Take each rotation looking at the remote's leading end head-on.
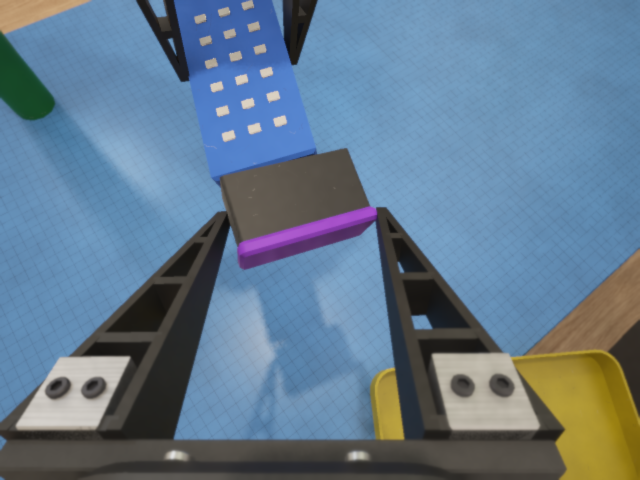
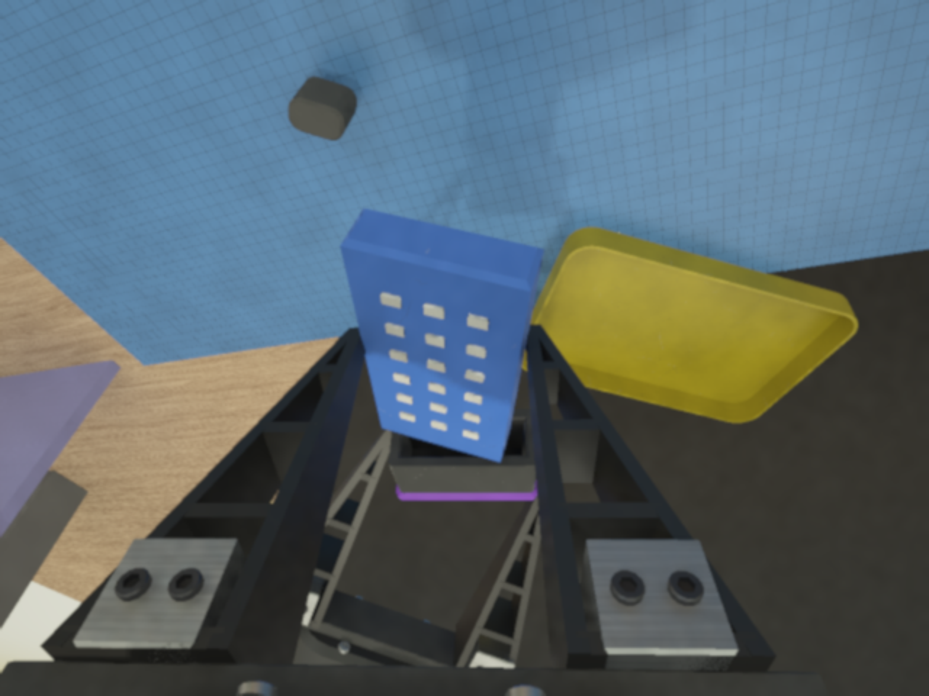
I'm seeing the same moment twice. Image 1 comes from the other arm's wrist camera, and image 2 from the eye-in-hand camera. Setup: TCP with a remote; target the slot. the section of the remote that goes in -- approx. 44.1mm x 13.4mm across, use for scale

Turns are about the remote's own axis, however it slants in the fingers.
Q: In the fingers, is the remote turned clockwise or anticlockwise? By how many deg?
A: 16° anticlockwise
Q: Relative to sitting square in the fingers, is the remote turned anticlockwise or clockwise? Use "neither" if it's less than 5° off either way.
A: Anticlockwise
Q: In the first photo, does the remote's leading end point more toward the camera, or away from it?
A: Toward
